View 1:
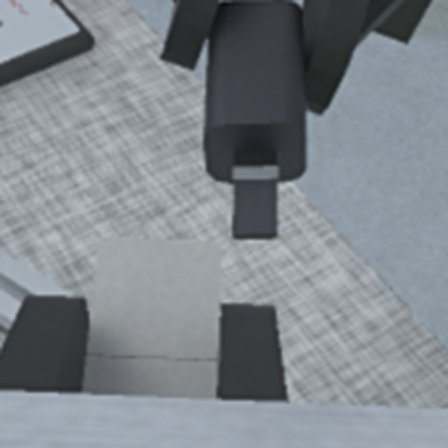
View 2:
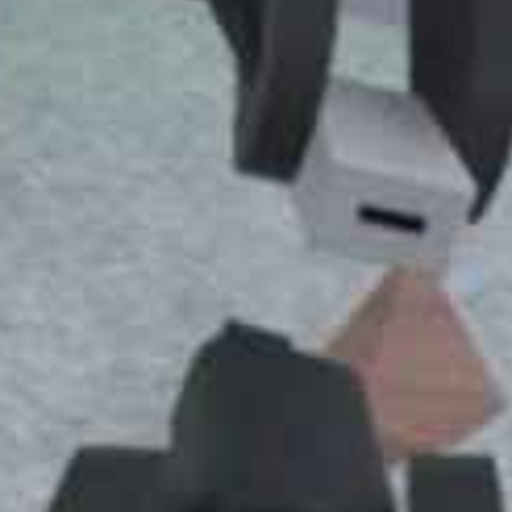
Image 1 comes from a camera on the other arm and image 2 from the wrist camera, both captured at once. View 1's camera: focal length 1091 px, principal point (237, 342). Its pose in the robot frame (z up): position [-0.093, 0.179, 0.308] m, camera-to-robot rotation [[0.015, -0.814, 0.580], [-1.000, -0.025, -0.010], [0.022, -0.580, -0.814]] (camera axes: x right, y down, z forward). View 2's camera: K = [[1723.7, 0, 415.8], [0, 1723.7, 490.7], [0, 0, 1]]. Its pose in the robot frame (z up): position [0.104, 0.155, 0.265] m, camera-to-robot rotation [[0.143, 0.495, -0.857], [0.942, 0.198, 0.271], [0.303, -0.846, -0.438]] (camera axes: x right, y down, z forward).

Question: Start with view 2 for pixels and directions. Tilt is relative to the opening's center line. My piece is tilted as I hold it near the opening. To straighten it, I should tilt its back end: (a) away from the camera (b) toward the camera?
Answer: b

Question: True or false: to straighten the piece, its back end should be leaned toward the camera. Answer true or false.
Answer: true

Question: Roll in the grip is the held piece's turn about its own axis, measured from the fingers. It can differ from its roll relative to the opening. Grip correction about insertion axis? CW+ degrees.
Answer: -20°

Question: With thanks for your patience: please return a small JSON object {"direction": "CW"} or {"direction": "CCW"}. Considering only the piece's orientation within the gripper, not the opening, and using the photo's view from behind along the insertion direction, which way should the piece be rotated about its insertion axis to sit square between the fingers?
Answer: {"direction": "CCW"}

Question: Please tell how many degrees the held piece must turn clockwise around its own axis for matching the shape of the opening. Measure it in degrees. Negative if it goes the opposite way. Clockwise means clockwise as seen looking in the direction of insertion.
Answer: -5

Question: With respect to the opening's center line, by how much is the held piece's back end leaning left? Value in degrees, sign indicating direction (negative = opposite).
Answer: +1

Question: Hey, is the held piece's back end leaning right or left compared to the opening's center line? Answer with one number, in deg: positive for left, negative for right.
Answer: +1

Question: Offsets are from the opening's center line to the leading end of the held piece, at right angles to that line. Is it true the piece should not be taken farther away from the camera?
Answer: Yes

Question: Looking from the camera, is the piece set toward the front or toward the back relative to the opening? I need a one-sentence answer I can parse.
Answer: It is set toward the back.
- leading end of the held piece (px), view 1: (255, 236)
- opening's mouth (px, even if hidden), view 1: (161, 260)
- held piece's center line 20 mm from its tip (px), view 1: (255, 112)
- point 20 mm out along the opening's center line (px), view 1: (172, 114)
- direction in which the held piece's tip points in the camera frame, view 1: [-0.01, 0.82, -0.58]
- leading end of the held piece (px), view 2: (256, 332)
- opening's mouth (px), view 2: (392, 219)
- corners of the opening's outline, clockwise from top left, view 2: (360, 202), (428, 218), (423, 236), (355, 220)
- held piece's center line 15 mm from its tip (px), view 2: (270, 426)
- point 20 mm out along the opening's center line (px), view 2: (433, 310)
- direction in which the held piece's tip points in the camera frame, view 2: [-0.14, -0.49, 0.86]
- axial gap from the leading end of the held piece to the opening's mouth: 9.8 mm
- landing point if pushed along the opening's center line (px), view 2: (247, 286)
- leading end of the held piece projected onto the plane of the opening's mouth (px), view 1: (254, 309)

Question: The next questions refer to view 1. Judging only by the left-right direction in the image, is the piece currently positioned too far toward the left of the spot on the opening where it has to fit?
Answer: No

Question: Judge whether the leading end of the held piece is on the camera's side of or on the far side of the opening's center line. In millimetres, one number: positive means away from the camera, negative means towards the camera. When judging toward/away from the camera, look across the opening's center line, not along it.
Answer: +7.9

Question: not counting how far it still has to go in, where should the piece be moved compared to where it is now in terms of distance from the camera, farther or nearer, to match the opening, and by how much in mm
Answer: nearer, 7.9 mm
